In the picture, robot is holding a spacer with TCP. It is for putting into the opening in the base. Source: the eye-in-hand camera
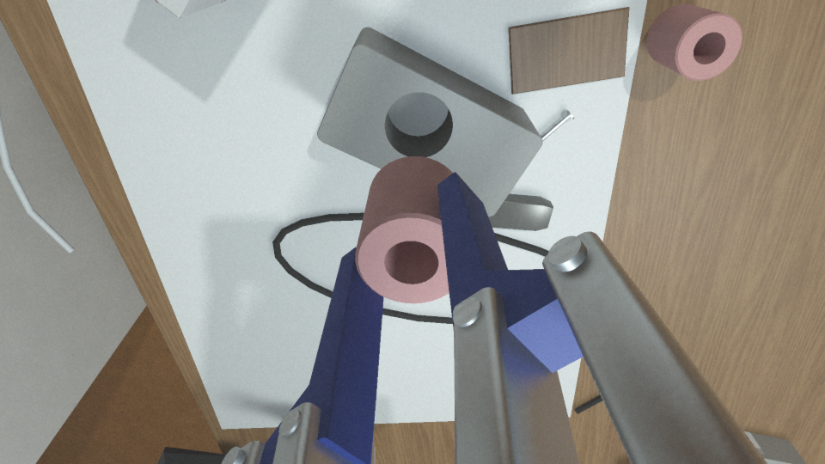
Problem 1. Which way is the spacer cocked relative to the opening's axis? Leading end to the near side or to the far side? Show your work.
Leading end at (415,199)
20 mm back along its center line: (412,241)
If it were straight, that would be at (416,239)
The difference has a component of 2.6 px to the far side
At about 3.6 px/mm, that's 2.6 / 3.6 = 0.7 mm
Its tail end leans asin(0.7 / 20) = 2° that way, so its leading end points to the near side
So: near side

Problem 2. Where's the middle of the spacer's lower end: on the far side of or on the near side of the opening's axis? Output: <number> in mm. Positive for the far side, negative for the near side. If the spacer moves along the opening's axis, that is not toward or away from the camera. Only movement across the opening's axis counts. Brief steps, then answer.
Leading end at (415,199), opening at (418,126)
Gap along the axis ≈ 76.4 mm
Pushed straight in, it lands at (413,110)
Its miss has a component of 16.3 px to the near side
Scale that way ≈ 2.42 px/mm
Offset = 16.3 / 2.42 = 6.7 mm
So: -6.7
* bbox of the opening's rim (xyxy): [384, 92, 452, 158]
